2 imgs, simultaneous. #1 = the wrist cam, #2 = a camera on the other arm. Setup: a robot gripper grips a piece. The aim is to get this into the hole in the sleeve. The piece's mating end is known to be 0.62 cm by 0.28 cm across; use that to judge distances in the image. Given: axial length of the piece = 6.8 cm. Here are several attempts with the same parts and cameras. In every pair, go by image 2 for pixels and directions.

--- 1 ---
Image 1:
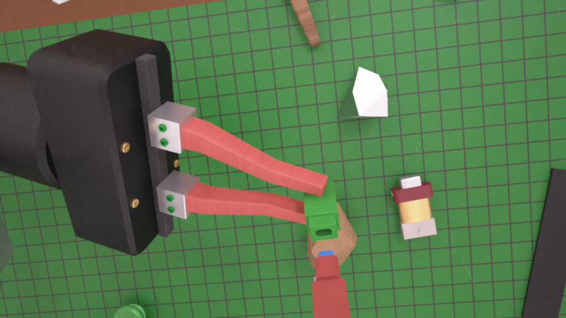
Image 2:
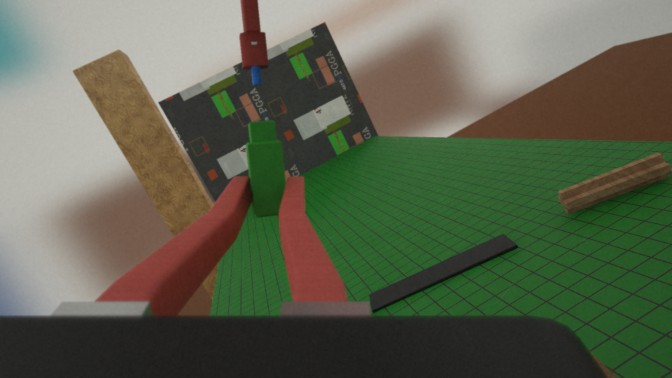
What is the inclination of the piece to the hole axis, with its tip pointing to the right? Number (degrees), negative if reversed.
0.0
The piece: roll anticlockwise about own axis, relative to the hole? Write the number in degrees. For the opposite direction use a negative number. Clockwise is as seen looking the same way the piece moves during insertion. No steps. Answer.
0.0
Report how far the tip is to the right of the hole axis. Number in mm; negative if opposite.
0
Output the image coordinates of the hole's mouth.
(260, 121)

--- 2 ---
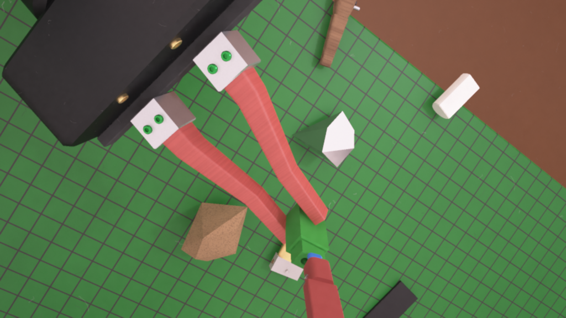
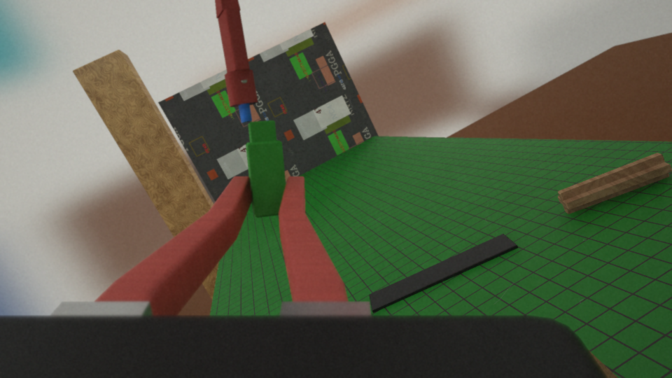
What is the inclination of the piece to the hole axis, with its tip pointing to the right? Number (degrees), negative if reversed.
3.8
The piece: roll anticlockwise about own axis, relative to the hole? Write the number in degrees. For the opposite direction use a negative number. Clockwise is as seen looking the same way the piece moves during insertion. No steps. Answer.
12.7
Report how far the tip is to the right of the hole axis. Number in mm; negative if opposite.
-5
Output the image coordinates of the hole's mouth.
(260, 121)
